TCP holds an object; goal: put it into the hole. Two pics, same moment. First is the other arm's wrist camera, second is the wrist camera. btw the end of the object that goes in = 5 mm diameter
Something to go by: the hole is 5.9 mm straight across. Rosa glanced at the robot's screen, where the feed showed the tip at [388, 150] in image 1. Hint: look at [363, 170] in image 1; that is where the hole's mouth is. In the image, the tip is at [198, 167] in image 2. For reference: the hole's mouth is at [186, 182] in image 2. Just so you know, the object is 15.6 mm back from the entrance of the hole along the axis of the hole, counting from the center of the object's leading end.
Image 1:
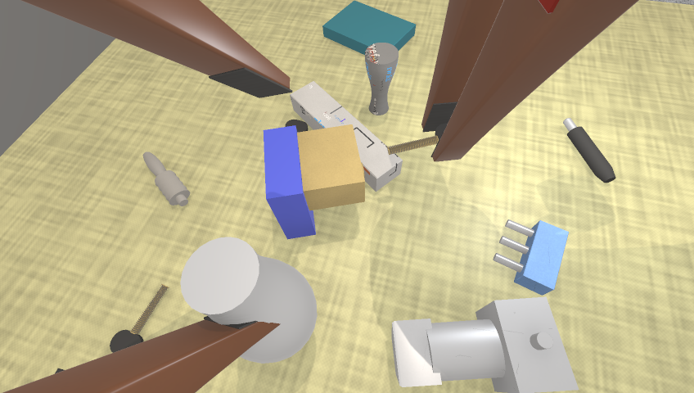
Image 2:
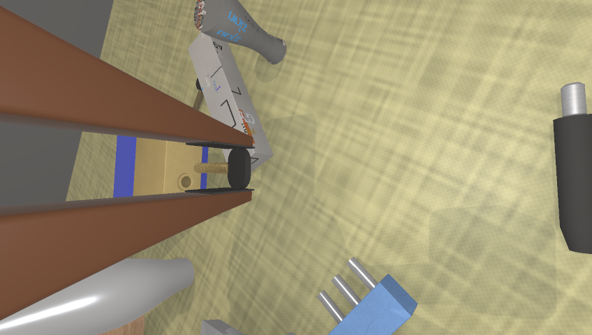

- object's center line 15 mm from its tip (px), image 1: [414, 144]
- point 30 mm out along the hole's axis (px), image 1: [415, 162]
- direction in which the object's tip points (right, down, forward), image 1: [-0.97, 0.22, 0.07]
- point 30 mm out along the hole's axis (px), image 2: [224, 184]
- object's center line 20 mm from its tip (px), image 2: [220, 168]
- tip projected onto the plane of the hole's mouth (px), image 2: [179, 167]
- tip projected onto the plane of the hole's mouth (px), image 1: [360, 155]
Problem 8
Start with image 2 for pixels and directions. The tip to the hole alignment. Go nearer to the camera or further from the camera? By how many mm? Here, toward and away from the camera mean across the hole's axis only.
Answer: 4.6 mm further
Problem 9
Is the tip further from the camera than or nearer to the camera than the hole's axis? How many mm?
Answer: 4.6 mm nearer
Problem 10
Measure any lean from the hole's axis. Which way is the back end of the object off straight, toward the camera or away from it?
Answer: Toward the camera, by 7.2°.
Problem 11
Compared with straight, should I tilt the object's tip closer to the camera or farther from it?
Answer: Closer to the camera.
